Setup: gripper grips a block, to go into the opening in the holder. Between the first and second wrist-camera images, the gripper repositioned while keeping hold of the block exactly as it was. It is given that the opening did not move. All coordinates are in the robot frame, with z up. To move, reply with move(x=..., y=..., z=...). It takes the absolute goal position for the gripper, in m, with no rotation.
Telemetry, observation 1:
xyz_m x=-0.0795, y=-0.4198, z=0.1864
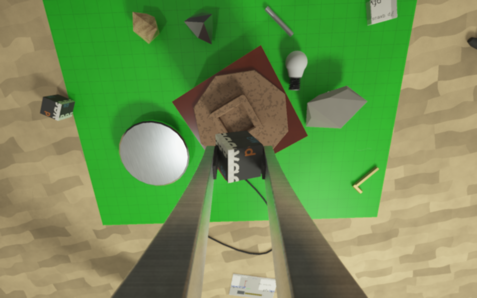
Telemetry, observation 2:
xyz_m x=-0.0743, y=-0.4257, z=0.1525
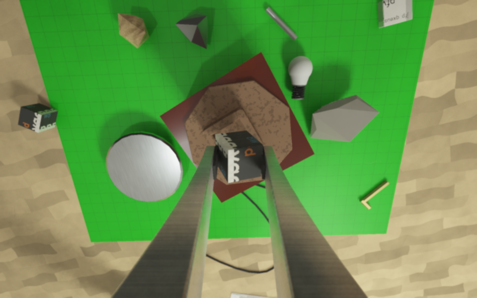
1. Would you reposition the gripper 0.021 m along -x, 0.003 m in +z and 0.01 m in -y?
move(x=-0.0953, y=-0.4357, z=0.1555)
